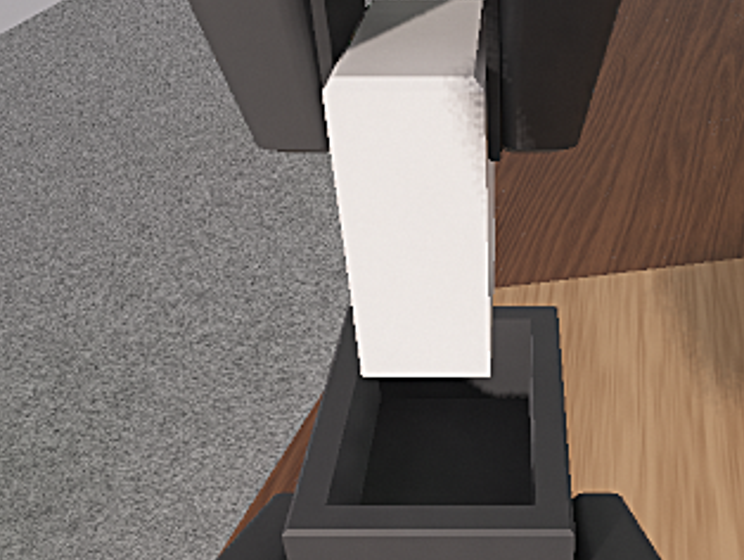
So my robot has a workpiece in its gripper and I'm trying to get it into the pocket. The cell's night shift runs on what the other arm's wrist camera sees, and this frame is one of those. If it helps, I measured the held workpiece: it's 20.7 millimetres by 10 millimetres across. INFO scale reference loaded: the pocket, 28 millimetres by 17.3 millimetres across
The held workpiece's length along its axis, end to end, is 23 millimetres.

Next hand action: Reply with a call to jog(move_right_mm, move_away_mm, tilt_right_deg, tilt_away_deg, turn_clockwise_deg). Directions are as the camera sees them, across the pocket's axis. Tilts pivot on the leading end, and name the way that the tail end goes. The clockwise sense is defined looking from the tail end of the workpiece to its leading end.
jog(0.0, 0.0, 0, 0, 0)
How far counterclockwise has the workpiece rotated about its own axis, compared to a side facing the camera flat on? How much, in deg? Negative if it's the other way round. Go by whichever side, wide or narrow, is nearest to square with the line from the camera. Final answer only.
-6
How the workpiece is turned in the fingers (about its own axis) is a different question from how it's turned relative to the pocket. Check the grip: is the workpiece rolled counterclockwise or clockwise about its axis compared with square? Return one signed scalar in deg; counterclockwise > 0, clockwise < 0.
0
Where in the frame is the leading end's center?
(436, 311)
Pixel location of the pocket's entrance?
(442, 399)
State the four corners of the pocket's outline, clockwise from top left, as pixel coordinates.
(370, 319), (530, 319), (536, 505), (325, 505)
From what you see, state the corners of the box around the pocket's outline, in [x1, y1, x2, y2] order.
[325, 319, 536, 505]
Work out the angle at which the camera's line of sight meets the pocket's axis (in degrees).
52
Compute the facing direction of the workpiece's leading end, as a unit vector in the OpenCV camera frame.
[0.00, 0.78, 0.63]
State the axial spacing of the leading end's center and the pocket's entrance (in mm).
9.9
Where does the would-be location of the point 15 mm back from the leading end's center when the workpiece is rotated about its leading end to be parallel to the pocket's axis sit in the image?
(425, 145)
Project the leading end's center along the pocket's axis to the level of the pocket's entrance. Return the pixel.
(442, 399)
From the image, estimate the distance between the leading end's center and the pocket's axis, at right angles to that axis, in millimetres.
0.0
